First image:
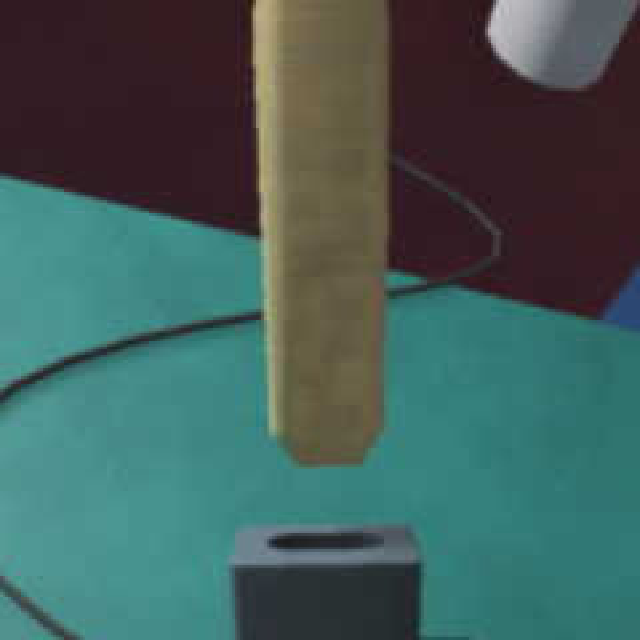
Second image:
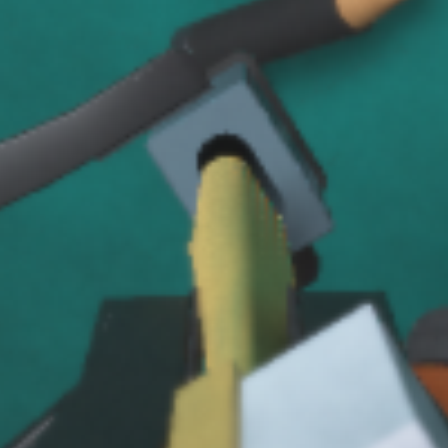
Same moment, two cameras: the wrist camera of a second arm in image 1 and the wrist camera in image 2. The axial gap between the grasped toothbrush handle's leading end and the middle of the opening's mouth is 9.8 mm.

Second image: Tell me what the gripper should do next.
It's lined up and straight, so push it straight in.
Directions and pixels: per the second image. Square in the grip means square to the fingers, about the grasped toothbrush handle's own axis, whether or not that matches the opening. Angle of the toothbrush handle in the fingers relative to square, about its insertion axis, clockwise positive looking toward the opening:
-31°
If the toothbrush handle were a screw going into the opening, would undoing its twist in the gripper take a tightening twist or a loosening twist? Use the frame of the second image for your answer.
It would take a tightening twist of 31 degrees.
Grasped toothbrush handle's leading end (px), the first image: (328, 463)
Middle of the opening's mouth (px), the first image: (325, 541)
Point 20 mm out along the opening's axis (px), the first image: (322, 377)
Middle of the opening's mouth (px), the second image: (241, 186)
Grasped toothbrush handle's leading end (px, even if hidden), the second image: (243, 202)
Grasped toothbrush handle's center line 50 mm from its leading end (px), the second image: (246, 301)
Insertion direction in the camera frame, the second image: [-0.03, -0.21, 0.98]
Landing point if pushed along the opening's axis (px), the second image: (242, 189)
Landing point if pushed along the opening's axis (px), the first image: (329, 541)
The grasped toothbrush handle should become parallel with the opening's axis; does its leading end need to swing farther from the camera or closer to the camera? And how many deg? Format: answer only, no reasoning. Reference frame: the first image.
0°
